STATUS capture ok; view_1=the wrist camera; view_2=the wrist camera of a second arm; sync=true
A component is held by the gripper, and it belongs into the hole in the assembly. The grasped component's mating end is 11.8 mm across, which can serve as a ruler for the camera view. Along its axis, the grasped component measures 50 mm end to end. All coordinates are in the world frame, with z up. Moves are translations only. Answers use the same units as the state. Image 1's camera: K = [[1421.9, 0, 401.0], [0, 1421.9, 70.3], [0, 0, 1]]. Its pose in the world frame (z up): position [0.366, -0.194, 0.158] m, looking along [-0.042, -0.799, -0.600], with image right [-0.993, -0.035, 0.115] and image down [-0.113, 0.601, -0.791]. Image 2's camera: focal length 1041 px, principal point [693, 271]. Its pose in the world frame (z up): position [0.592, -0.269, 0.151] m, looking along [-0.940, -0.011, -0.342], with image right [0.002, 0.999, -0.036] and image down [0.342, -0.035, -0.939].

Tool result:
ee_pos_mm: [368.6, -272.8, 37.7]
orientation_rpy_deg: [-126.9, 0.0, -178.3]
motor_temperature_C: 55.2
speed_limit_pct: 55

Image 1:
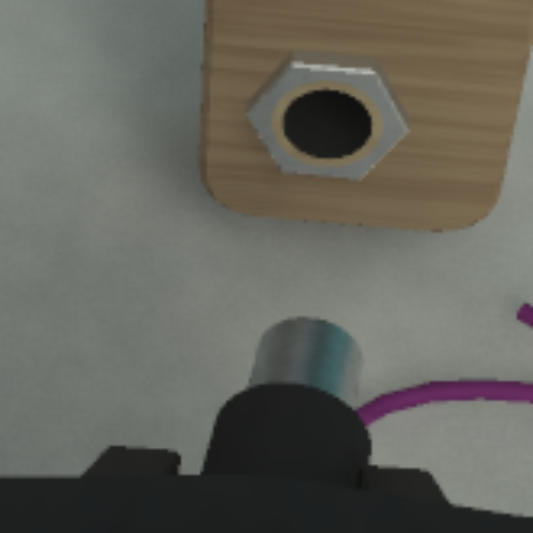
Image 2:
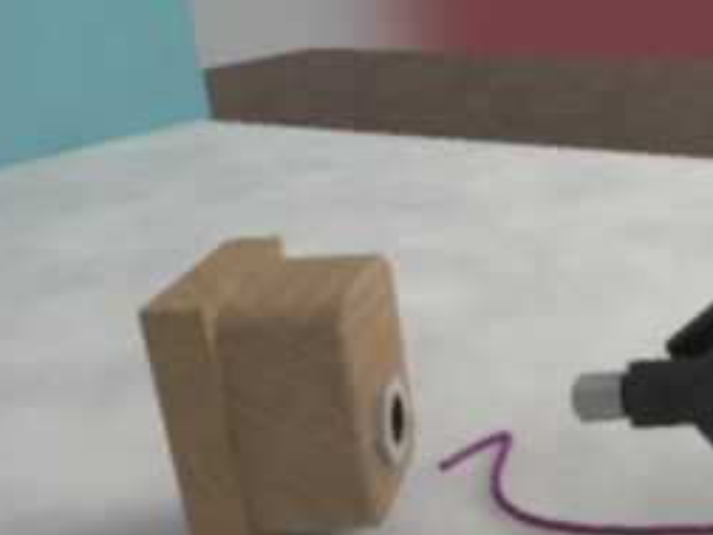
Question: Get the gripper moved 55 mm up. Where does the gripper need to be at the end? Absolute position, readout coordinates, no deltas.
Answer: [368.6, -272.8, 92.7]
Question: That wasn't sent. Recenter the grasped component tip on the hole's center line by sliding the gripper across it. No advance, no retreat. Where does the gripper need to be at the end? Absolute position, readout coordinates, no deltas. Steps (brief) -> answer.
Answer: Now at [368.6, -272.8, 37.7]
Move by [0.1, 0.0, -3.4]
x: 368.6 + 0.1 = 368.7
y: -272.8 + 0.0 = -272.8
z: 37.7 - 3.4 = 34.3
Final answer: [368.7, -272.8, 34.3]
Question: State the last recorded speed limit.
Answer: 55%
